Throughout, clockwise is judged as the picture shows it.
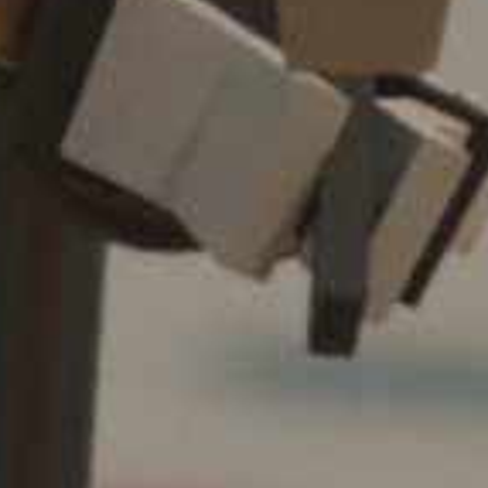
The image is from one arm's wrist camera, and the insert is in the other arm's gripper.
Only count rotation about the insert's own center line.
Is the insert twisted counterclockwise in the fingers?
yes
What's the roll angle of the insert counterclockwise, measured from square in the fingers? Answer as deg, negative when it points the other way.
27.1
